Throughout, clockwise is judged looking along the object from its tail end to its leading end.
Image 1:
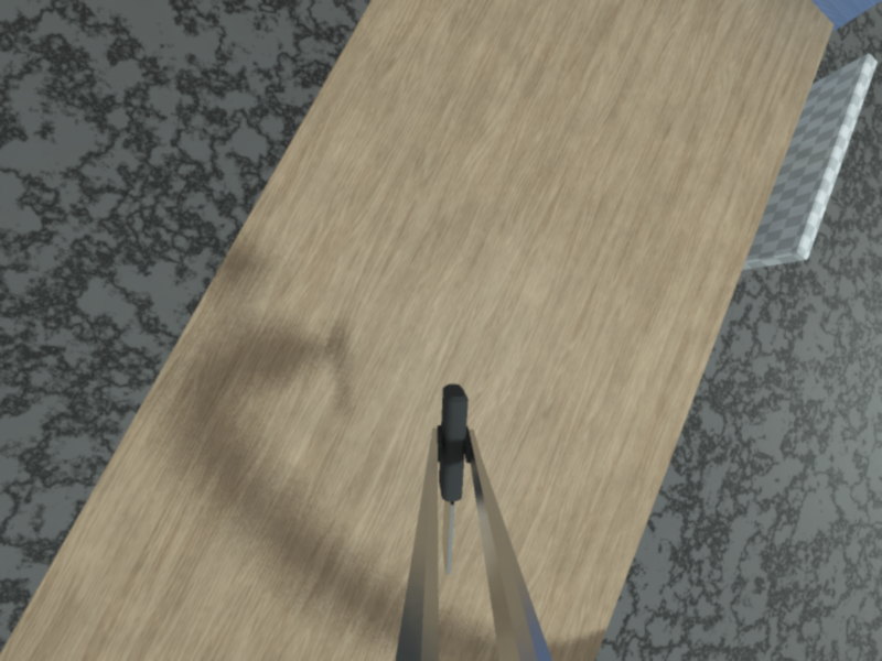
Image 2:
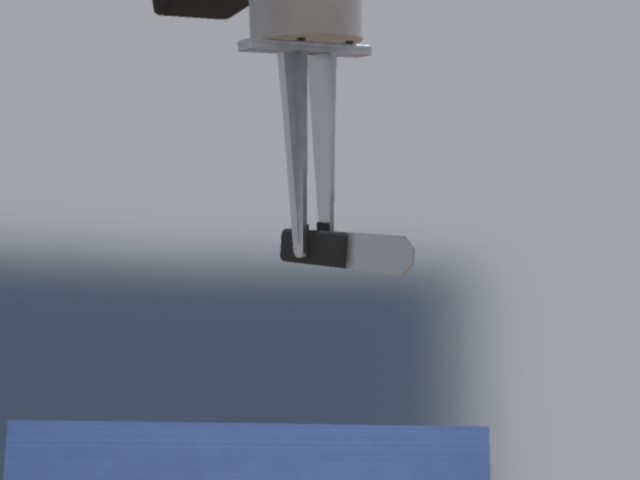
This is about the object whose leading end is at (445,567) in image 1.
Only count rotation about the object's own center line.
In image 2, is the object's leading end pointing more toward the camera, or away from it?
Toward
